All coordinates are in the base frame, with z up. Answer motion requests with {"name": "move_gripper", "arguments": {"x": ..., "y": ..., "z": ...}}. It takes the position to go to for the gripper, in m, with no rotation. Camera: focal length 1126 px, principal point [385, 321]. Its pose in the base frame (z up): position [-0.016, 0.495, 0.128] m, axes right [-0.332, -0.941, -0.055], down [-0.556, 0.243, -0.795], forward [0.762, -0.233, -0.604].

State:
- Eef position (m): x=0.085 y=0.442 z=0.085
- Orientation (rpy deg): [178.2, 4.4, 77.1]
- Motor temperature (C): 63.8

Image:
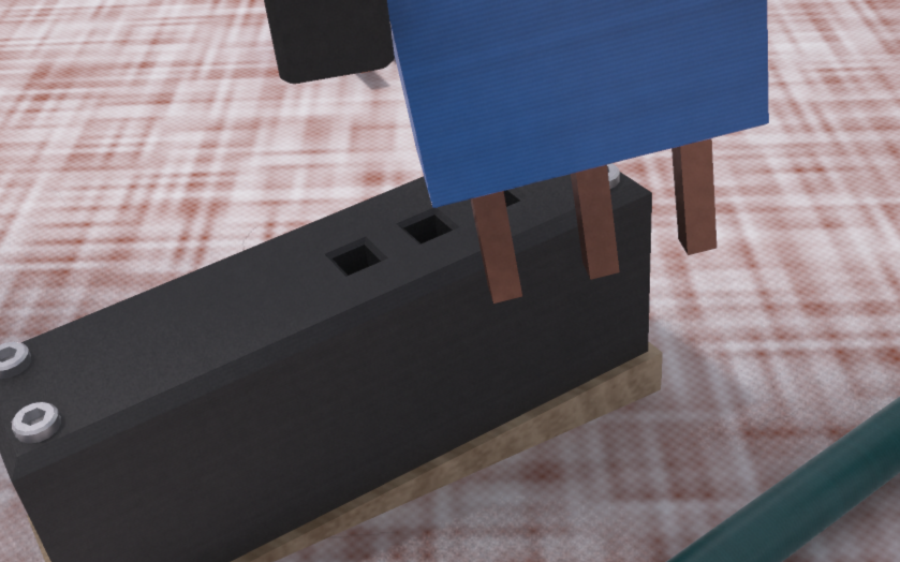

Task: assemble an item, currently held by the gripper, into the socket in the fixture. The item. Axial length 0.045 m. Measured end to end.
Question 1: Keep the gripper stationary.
{"name": "move_gripper", "arguments": {"x": 0.085, "y": 0.442, "z": 0.085}}
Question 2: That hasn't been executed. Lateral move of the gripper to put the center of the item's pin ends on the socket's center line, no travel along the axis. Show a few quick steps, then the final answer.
Now at x=0.085 y=0.442 z=0.085
Move by x=0.032 y=0.011 z=0.000
x: 0.085 + 0.032 = 0.117
y: 0.442 + 0.011 = 0.453
z: 0.085 + 0.000 = 0.085
So: {"name": "move_gripper", "arguments": {"x": 0.117, "y": 0.453, "z": 0.085}}
